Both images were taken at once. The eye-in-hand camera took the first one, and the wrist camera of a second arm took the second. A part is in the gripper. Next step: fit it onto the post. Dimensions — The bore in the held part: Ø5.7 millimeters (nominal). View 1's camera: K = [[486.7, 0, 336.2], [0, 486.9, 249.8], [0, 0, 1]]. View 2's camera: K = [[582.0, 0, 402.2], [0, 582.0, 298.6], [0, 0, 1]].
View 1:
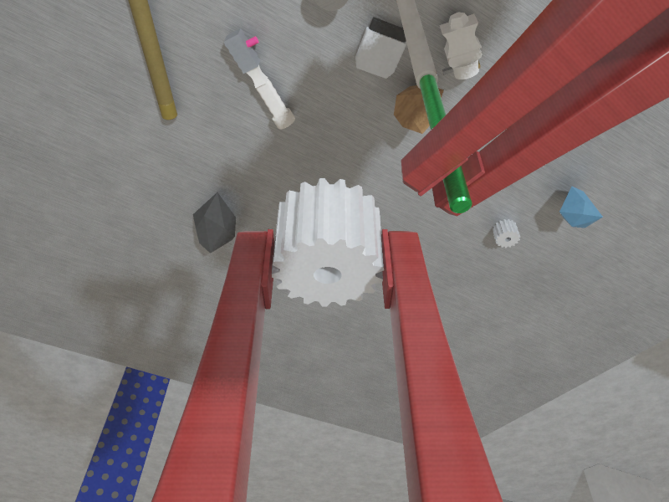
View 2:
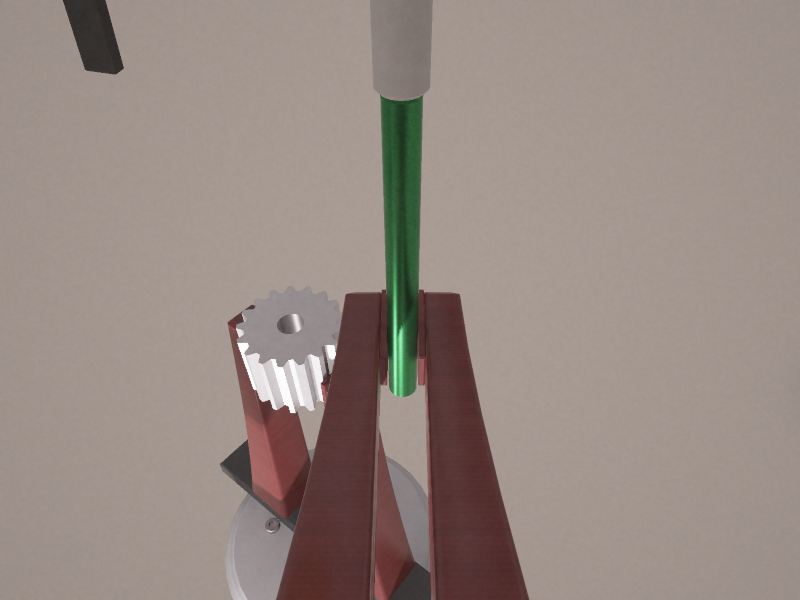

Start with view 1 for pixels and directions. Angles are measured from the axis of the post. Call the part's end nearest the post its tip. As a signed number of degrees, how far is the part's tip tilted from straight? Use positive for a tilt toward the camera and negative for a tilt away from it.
+2.2°
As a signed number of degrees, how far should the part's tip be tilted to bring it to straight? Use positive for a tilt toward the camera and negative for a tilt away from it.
-2.2°
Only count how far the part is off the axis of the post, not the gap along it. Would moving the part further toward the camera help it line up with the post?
No
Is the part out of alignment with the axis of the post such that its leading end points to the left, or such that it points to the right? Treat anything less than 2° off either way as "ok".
ok
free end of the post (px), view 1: (461, 206)
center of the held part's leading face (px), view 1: (328, 216)
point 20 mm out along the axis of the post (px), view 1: (479, 274)
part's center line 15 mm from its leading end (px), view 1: (327, 269)
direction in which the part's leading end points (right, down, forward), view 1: [0.00, -0.77, 0.64]
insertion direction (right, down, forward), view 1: [-0.01, -0.74, 0.67]
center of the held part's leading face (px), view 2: (290, 323)
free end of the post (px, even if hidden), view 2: (402, 387)
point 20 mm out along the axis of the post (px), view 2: (403, 446)
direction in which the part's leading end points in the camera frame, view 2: [-0.02, -0.69, -0.72]
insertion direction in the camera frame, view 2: [0.00, -0.72, -0.70]
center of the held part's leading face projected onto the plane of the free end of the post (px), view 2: (288, 314)
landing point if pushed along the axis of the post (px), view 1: (328, 207)
